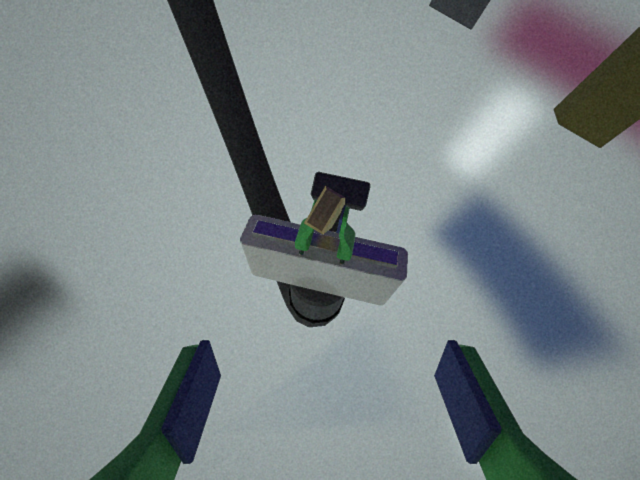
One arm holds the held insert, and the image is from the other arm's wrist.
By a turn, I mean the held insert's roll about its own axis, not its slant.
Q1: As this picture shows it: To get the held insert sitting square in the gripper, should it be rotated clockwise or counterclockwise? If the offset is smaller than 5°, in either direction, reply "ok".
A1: counterclockwise

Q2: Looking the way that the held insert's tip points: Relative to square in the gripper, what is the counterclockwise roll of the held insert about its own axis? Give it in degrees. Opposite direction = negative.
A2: +18

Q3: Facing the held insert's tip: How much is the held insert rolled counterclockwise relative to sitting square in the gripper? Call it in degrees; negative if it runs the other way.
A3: -18

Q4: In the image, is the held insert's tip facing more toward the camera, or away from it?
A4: toward

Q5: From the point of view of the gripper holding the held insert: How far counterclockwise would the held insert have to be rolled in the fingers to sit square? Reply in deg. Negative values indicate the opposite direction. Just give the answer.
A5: -18
